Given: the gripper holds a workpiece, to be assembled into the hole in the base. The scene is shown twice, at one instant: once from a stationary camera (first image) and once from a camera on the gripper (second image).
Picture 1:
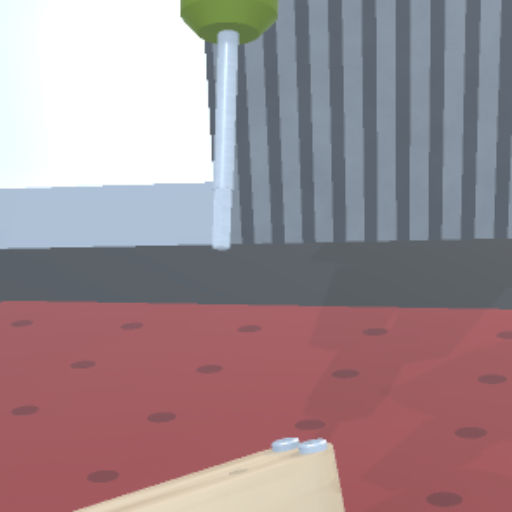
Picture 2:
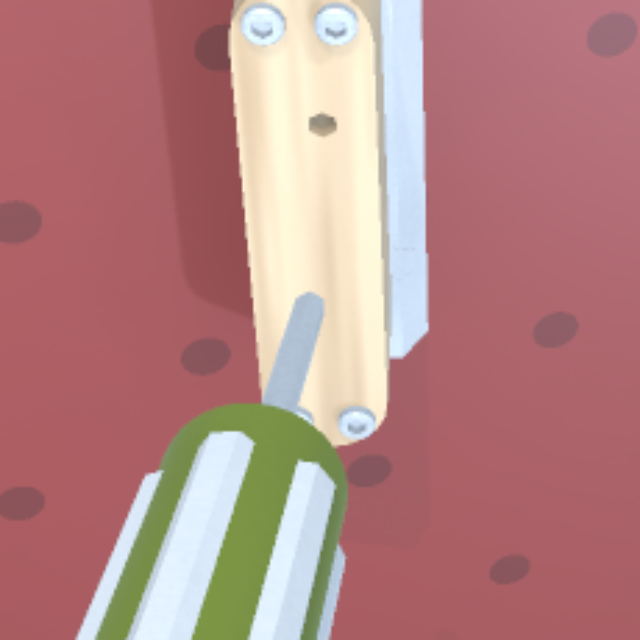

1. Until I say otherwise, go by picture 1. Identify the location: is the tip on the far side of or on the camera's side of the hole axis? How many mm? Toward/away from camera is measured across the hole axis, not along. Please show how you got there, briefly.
Picture 1: tip at (221, 248), hole at (238, 471)
Picture 2: tip at (310, 305), hole at (322, 124)
Let g be the gap along the axis, d the offset away from picture 1's camera, and s the offset to the right in picture 1
s ≈ 4.7 mm
In picture 1 it looks 38.7 mm out along the axis: 0.98 g + 0.19 d = 38.7
In picture 2 it looks 0.5 mm across the axis (right is positive): -0.91 d + 0.42 s = 0.5
Solving: g = 39.2 mm, d = 1.6 mm
So: Far side, 1.6 mm

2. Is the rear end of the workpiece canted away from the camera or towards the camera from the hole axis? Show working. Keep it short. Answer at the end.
If it were straight, the workpiece would be seen about 89° from end-on
It's seen about 101° from end-on
Its rear end leans 101 - 89 = 12° away from the camera, so its tip points towards the camera
So: Away

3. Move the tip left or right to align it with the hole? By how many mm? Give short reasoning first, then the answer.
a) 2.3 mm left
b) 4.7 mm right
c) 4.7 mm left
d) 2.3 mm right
Tip at (221, 248), hole at (238, 471)
Gap along the axis ≈ 39.1 mm
Pushed straight in, it lands at (263, 465)
Its miss has a component of 26.0 px right
Scale that way ≈ 5.54 px/mm
Offset = 26.0 / 5.54 = 4.7 mm
So: c

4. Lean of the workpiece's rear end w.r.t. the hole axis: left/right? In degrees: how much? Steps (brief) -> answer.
Tip at (221, 248)
30 mm back along its center line: (227, 72)
If it were straight, that would be at (186, 68)
The difference has a component of 40.3 px right
At about 5.91 px/mm, that's 40.3 / 5.91 = 6.8 mm
Its rear end leans asin(6.8 / 30) = 13° that way, so its tip points left
So: Right, 13°
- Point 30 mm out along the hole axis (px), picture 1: (205, 306)
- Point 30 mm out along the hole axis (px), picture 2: (307, 283)
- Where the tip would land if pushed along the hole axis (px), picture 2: (329, 93)

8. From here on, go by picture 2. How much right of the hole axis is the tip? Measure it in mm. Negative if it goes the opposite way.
0.5

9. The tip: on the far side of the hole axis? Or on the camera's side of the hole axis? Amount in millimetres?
Camera's side, 4.9 mm
